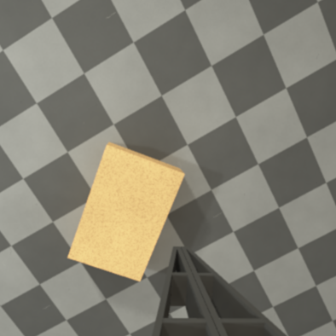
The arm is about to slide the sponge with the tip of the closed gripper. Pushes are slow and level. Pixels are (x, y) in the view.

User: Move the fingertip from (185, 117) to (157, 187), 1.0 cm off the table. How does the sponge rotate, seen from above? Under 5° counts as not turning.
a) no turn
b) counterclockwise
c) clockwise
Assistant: c
